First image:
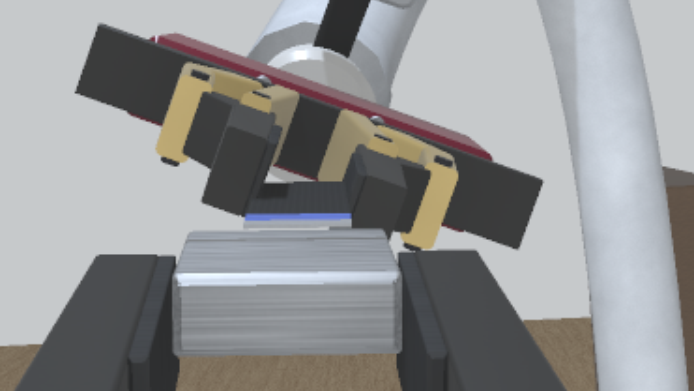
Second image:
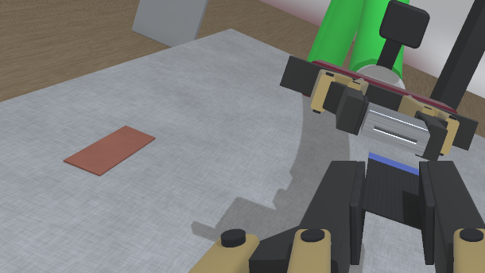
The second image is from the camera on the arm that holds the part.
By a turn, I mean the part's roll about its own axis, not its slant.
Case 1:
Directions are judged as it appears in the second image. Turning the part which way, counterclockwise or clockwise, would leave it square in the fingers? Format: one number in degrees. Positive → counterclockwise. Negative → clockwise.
20
